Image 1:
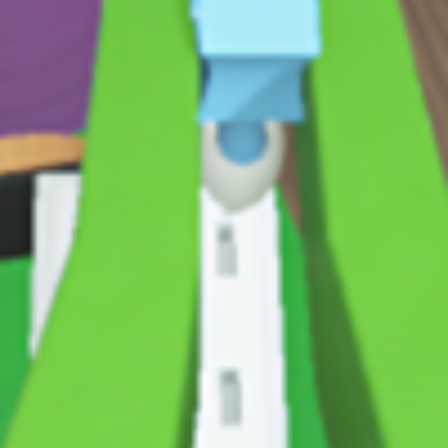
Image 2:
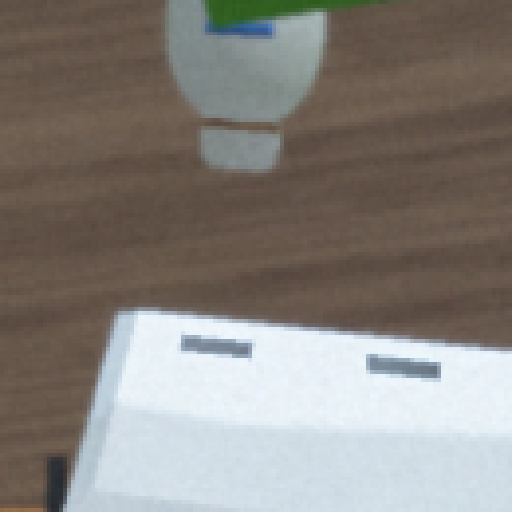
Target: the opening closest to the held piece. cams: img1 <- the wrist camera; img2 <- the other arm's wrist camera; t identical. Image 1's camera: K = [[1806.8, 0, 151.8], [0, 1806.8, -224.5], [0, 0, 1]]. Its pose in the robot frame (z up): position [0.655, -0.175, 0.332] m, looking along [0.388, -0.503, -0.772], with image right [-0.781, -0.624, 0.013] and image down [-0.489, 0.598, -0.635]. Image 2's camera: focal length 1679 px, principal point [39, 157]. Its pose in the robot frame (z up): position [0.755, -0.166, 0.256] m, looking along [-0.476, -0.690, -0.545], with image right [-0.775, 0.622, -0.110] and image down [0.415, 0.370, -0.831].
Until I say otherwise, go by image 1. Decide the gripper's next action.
Move the held piece 1.2 mm farther from the camera. Then guide it straight in.

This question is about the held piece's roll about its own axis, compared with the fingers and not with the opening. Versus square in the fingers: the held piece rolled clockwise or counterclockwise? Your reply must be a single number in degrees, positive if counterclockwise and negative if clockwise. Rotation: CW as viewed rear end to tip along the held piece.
0

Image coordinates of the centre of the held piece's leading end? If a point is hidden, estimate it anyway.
[231, 192]

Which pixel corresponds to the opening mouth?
[225, 249]

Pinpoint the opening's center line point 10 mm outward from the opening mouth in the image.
[230, 208]

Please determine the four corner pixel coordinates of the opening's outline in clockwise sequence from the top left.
[213, 221], [235, 221], [237, 277], [215, 277]

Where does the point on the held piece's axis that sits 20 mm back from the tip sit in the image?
[243, 90]

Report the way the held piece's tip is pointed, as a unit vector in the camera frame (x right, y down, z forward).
[-0.01, 0.57, 0.82]

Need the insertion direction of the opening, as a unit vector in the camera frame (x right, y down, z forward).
[-0.01, 0.57, 0.82]

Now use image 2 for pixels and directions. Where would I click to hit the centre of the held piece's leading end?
[239, 163]

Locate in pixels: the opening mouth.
[216, 346]

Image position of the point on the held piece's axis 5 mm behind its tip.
[242, 100]

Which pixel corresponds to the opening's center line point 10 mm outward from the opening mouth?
[219, 236]

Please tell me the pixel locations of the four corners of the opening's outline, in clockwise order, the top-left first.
[182, 333], [254, 341], [251, 359], [178, 351]

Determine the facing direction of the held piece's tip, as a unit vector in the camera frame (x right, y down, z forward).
[0.04, 0.82, 0.57]

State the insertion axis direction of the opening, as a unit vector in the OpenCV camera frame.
[0.03, 0.83, 0.56]

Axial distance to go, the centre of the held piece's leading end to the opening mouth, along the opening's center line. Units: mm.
16.4 mm

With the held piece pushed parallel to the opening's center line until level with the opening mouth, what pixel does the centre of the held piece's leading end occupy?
[232, 350]

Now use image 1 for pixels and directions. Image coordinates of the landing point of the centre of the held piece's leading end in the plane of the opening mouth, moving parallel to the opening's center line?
[222, 261]

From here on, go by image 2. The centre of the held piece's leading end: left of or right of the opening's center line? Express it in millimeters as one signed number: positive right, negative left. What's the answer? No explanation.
1.2

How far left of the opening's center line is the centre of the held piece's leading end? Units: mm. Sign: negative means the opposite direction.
-1.2

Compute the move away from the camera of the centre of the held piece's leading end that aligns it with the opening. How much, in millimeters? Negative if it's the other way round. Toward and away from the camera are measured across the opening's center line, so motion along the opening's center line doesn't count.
0.4

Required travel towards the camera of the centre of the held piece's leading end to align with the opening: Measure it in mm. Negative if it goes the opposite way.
-0.4
